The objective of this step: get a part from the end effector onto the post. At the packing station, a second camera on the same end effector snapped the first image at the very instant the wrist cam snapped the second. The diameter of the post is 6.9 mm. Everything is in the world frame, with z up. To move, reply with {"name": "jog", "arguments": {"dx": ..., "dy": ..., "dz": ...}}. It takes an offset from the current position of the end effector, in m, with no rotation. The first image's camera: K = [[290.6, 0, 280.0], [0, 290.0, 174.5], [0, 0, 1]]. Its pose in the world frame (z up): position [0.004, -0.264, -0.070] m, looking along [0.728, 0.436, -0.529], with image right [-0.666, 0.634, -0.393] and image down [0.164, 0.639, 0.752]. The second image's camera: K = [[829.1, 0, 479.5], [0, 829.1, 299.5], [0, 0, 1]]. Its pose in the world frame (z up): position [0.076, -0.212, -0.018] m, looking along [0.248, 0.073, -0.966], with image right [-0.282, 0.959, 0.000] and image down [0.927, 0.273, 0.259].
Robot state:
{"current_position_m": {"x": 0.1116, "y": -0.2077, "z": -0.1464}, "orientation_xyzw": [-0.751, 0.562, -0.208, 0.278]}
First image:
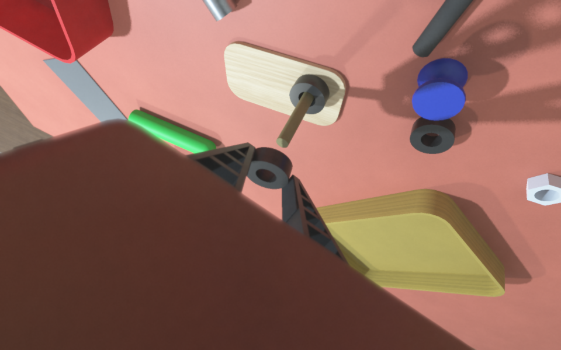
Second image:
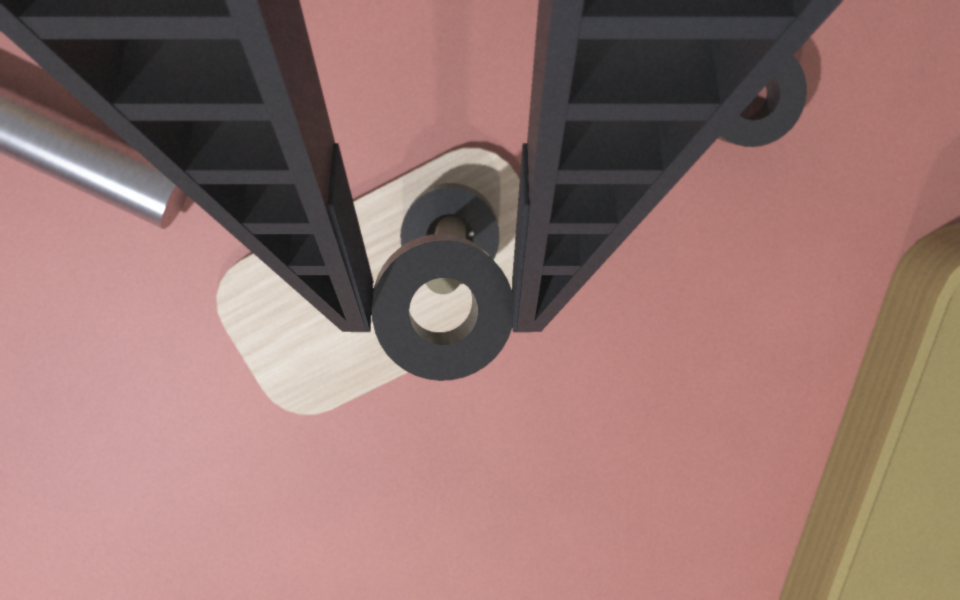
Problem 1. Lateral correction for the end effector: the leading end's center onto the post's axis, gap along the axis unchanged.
{"name": "jog", "arguments": {"dx": -0.0012, "dy": -0.0004, "dz": 0.0000}}
